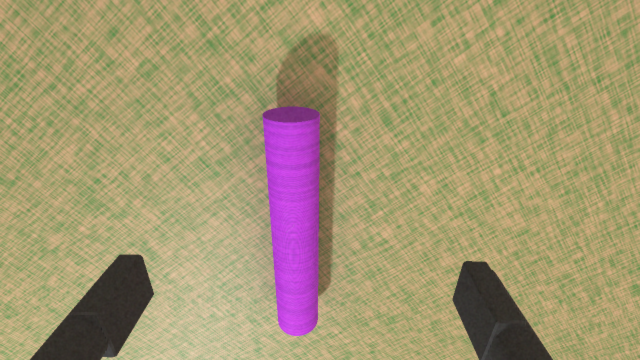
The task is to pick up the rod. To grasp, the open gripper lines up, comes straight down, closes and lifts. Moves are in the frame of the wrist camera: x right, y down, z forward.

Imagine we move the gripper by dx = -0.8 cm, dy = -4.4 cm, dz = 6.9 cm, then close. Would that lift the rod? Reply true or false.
true
